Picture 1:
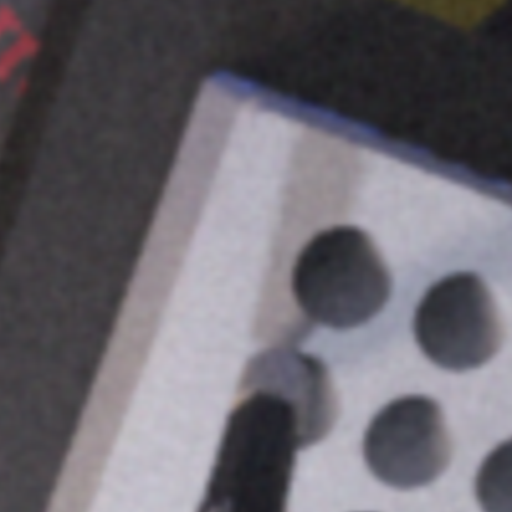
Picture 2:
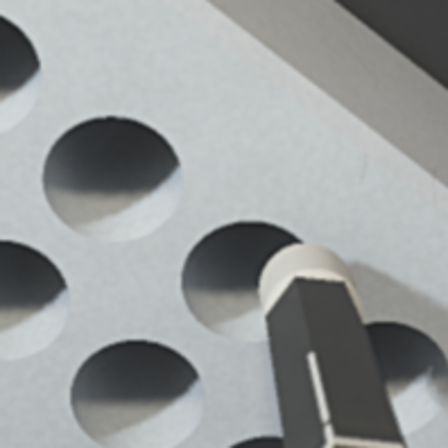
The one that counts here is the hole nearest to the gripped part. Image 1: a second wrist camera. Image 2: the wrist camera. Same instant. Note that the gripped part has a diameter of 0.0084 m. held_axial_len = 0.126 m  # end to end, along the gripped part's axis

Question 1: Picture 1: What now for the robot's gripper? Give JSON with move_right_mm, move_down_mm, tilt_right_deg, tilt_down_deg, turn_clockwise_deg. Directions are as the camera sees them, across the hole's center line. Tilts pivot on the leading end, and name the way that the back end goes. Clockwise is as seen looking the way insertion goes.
{"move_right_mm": 3.2, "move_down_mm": 4.0, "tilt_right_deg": 17, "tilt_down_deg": -7, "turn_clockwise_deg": 0}
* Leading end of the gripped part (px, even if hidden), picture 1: (275, 379)
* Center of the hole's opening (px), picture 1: (293, 402)
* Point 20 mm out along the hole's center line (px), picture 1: (332, 462)
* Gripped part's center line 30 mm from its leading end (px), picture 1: (245, 499)
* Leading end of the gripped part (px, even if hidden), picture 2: (306, 288)
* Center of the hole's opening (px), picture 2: (249, 281)
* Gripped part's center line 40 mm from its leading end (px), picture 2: (338, 414)
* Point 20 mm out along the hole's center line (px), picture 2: (255, 406)
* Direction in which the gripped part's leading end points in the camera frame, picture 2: [0.01, -0.03, 1.00]
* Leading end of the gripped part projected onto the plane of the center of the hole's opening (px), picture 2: (304, 267)
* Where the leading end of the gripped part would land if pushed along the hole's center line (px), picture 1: (269, 369)
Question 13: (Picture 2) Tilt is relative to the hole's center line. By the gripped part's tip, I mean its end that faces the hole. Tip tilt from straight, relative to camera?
18° away from the camera.
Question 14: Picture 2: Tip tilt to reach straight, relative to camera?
18° toward the camera.
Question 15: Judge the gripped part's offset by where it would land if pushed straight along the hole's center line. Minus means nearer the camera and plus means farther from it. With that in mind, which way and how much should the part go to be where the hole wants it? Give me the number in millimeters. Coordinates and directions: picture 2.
+1.1 mm
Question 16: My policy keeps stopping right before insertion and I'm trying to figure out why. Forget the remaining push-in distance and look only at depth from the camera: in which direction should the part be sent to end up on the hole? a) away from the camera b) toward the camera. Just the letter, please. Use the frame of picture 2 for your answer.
a
